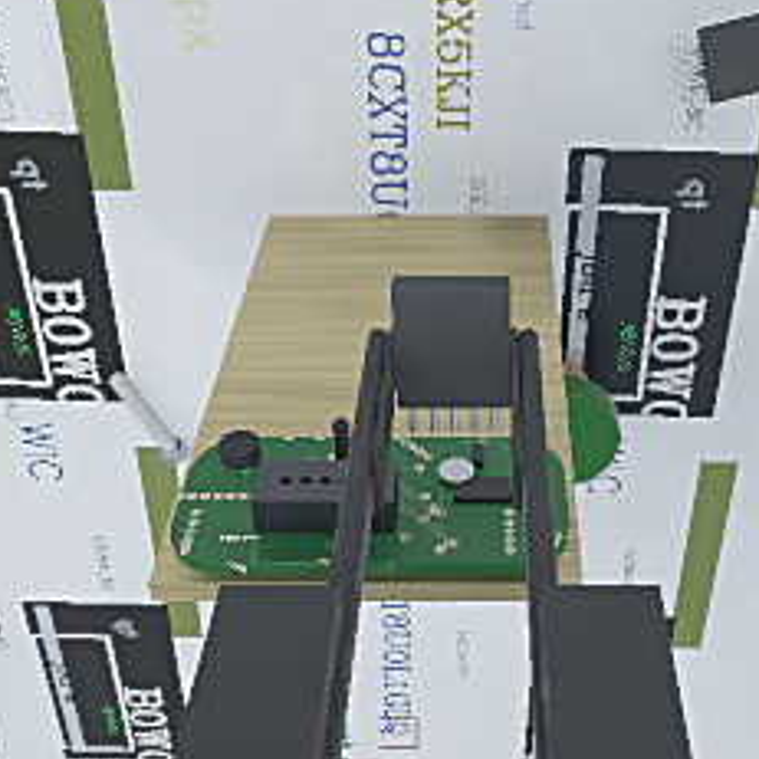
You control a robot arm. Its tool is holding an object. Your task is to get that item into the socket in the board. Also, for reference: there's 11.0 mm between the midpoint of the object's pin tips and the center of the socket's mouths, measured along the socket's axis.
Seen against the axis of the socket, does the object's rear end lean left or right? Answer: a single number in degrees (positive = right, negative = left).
0
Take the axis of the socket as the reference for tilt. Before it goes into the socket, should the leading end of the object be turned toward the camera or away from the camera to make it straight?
toward
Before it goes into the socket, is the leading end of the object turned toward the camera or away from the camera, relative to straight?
away
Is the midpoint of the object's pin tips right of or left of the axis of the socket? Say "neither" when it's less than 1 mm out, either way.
right
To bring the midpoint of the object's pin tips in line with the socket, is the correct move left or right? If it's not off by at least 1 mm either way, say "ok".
left
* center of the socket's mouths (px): [325, 480]
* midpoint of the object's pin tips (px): [454, 430]
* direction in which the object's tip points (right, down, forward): [0.00, 0.80, 0.60]
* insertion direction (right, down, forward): [0.00, 0.83, 0.55]
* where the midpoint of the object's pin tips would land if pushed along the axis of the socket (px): [455, 479]
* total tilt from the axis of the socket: 3 deg
